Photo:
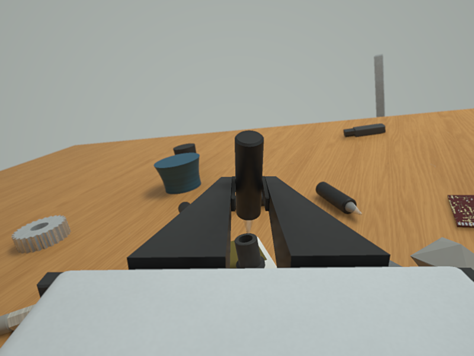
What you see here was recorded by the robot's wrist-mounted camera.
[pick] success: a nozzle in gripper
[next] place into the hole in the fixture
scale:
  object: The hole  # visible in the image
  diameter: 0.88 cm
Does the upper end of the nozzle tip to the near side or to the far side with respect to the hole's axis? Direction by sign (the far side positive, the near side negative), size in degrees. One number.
-20

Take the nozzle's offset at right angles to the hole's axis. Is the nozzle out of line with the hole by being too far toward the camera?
Yes

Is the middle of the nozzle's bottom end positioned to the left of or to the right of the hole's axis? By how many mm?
Right, 2.1 mm

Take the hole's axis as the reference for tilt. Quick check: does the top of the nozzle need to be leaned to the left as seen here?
Yes.

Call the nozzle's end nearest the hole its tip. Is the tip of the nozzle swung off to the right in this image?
No.

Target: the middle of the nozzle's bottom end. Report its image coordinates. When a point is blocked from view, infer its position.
[248, 232]

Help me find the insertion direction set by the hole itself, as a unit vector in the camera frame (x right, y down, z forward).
[0.18, 0.93, 0.32]

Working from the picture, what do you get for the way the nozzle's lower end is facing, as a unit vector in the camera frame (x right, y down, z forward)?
[0.01, 0.78, 0.62]

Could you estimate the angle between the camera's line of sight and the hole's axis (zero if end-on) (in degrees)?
61°

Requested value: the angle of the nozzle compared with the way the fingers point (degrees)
73°

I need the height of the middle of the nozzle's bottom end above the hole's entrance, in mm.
7.2 mm

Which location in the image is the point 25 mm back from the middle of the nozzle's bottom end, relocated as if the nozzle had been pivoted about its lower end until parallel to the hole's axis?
[240, 192]

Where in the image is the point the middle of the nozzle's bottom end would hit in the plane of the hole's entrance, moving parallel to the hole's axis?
[250, 243]

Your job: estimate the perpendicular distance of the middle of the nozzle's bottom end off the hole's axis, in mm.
7.1 mm
